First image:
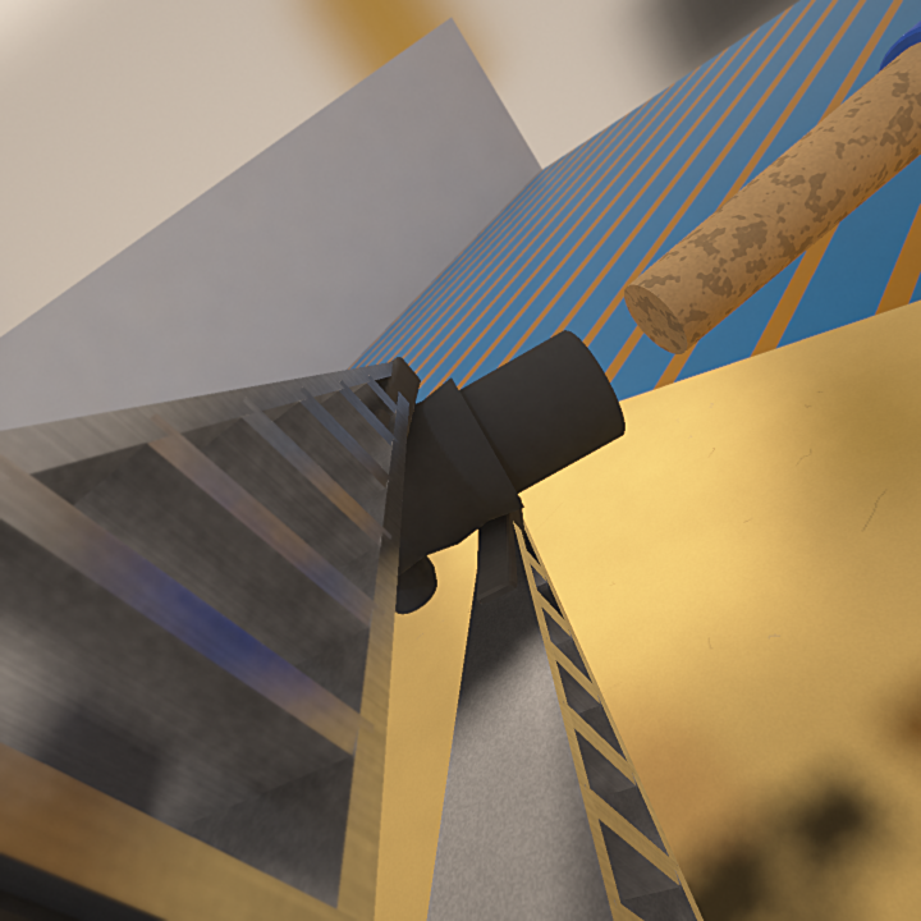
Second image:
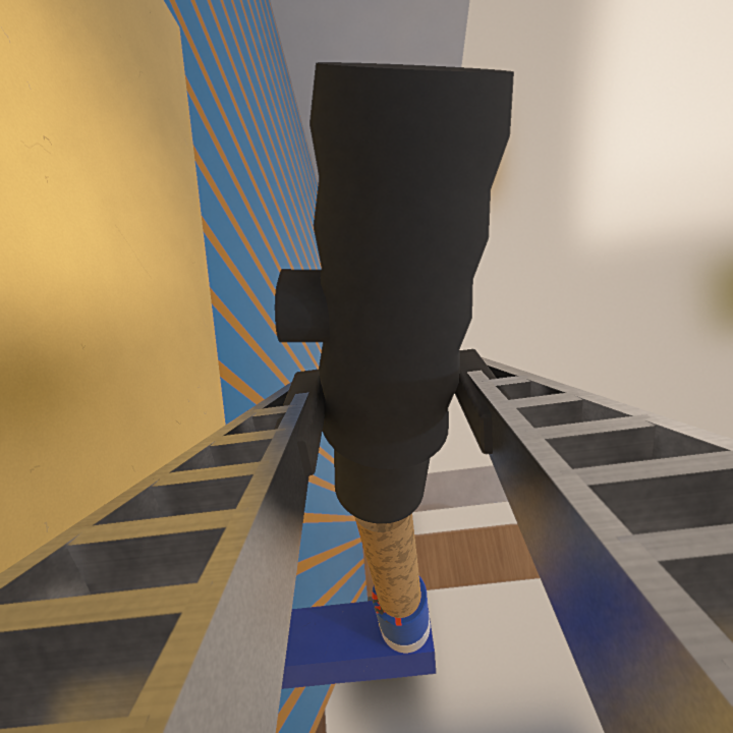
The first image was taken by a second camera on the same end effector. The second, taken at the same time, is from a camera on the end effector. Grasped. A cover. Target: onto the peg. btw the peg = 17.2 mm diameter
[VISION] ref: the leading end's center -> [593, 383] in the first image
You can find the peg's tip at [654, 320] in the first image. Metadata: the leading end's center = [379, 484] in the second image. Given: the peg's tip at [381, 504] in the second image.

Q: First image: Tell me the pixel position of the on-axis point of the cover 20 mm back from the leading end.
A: [500, 435]
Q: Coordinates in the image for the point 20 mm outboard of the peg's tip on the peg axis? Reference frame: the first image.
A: [576, 386]
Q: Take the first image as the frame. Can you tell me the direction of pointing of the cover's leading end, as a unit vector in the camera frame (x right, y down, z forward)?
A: [0.87, -0.49, -0.06]
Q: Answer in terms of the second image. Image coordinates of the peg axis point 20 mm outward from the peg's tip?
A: [373, 463]
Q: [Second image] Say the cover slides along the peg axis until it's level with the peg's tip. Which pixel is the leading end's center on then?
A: [386, 520]
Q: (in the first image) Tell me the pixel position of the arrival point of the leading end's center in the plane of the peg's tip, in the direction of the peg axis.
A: [668, 319]
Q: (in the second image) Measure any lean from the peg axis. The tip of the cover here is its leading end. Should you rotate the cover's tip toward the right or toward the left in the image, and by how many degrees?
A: Toward the right, 10°
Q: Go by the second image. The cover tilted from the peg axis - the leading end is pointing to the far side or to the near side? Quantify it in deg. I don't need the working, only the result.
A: 4° to the near side
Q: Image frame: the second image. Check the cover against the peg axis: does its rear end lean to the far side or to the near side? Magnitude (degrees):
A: 4° to the far side
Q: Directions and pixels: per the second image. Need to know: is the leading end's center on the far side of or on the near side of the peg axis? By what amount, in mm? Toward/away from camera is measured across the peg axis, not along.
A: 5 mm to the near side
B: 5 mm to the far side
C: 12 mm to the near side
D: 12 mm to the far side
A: A
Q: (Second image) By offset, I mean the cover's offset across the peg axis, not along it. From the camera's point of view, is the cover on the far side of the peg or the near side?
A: The near side
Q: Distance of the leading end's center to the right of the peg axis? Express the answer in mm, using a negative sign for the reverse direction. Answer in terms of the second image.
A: 0
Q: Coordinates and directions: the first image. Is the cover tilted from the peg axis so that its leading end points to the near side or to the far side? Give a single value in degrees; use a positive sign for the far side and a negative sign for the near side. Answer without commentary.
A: 0
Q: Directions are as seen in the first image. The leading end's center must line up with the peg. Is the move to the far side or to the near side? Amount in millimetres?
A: 5 mm to the far side
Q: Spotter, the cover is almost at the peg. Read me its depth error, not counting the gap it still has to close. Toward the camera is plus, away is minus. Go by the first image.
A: +5 mm
